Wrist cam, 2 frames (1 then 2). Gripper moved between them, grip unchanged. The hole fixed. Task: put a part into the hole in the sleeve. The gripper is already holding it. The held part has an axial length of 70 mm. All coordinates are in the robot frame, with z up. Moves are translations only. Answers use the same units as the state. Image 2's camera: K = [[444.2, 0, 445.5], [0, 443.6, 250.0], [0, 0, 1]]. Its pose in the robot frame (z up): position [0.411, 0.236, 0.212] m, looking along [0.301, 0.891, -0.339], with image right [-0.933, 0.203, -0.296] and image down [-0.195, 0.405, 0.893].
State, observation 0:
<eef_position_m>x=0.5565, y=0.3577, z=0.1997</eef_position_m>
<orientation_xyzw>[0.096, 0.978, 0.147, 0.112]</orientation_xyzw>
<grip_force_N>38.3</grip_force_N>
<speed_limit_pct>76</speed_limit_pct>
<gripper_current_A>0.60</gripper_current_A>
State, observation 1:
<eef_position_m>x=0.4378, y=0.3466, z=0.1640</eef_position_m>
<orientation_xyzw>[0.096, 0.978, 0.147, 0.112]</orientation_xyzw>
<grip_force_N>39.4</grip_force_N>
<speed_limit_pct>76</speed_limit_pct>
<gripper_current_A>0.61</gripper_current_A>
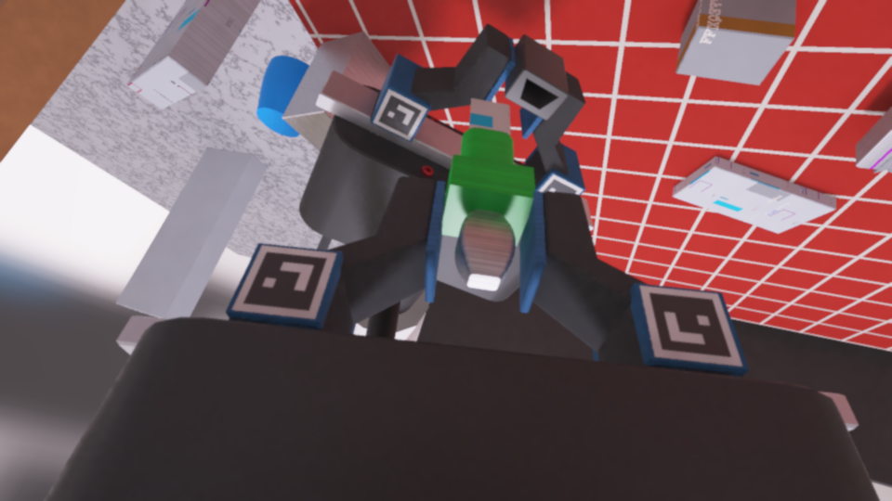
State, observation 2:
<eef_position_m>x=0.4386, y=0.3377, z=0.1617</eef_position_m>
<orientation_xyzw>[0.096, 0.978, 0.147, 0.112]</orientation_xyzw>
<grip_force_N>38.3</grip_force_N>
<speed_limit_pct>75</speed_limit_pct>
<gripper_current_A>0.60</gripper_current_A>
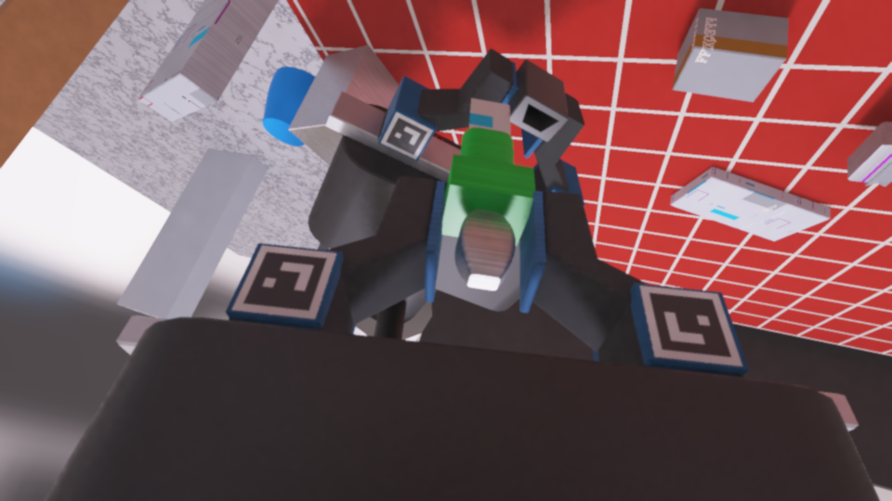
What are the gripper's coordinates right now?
x=0.4386, y=0.3377, z=0.1617
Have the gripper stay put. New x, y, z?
x=0.4386, y=0.3377, z=0.1617
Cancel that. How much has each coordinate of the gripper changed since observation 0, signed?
x=-0.1179, y=-0.0200, z=-0.0380
